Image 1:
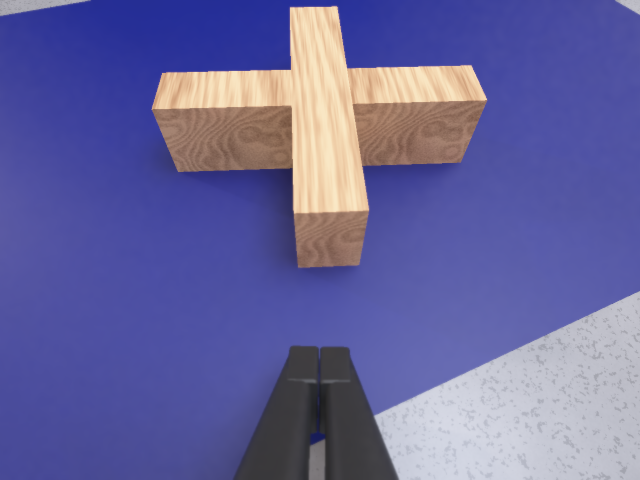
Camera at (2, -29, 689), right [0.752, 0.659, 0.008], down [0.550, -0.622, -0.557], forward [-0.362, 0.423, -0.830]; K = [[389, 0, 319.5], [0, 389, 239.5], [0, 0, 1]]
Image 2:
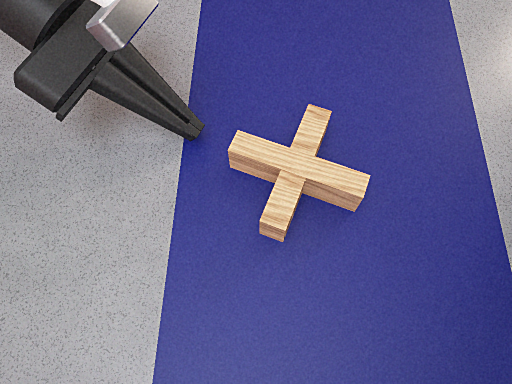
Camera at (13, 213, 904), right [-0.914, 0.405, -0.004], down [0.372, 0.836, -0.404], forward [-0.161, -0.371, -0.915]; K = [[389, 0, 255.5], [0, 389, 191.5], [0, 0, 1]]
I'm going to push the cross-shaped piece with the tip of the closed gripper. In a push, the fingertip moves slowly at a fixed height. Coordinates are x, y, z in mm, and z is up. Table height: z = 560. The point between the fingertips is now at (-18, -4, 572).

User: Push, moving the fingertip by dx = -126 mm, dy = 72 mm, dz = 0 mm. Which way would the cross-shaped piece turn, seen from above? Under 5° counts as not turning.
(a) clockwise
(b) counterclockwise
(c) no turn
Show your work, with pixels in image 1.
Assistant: The push goes from (319, 370) to (224, 86).
In image 1, it goes mostly up.
The center of mass is at (320, 120). Projected to the push's height, it's at (320, 129).
The push's line passes left of the center of mass.
Pushing up, left of the center of mass, turns it clockwise.
Answer: a
